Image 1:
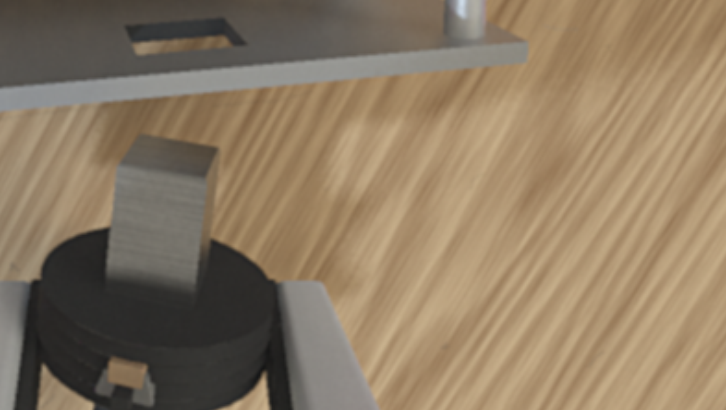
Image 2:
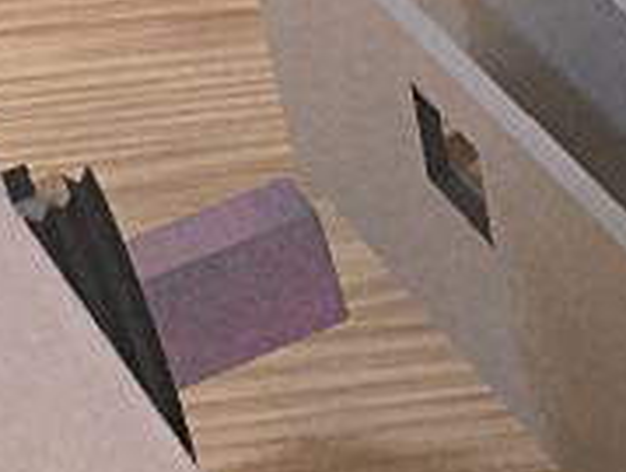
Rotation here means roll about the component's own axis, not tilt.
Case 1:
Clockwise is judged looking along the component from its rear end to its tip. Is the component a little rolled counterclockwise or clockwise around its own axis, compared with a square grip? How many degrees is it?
counterclockwise, 12.7 degrees

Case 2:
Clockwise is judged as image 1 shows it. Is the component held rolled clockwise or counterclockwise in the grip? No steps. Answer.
clockwise

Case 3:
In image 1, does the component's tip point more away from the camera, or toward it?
toward
